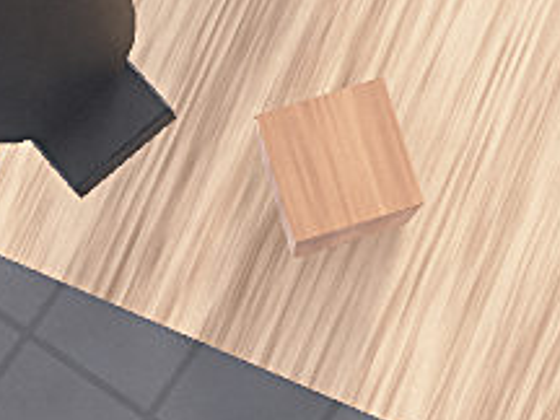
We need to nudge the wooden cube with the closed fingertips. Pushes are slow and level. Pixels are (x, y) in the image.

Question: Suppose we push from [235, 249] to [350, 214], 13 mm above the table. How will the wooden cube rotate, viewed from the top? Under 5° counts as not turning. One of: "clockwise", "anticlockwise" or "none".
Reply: anticlockwise
